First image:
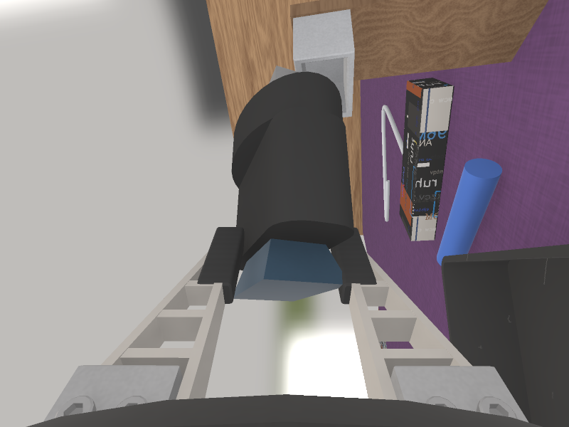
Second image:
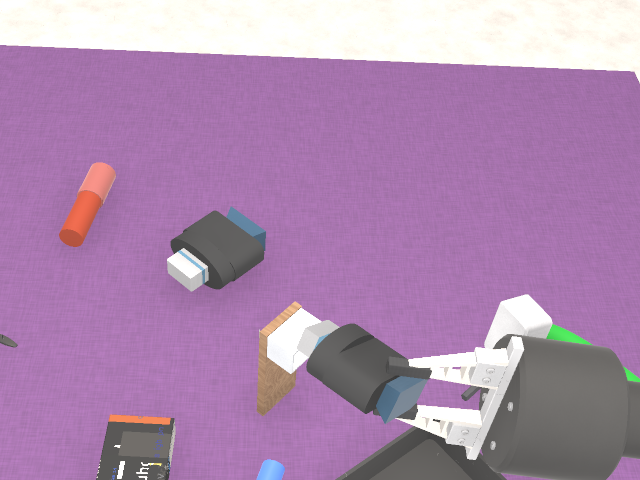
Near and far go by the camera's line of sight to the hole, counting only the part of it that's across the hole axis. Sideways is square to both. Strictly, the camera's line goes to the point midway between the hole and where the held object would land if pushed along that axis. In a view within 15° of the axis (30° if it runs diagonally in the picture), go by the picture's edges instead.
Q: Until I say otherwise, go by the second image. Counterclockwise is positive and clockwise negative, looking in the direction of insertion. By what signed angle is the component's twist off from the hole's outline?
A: -29°

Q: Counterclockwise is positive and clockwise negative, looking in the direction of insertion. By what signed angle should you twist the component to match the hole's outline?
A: +29°

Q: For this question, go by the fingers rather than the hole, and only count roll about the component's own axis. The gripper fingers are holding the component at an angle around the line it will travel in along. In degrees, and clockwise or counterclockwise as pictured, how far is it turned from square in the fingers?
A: 20 degrees, clockwise

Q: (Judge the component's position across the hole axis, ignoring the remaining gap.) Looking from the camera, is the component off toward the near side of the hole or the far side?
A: Near side

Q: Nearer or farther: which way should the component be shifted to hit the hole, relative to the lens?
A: Farther

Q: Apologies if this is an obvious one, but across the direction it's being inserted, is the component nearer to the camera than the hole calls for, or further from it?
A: nearer

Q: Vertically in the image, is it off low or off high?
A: High
